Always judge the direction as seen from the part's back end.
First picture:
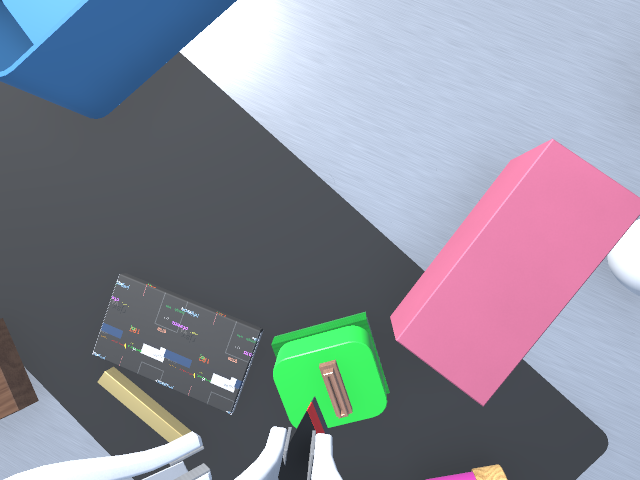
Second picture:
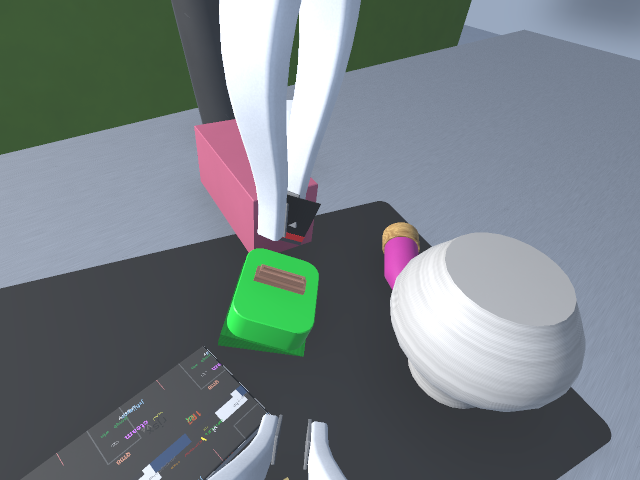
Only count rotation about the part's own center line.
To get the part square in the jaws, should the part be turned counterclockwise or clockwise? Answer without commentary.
Clockwise
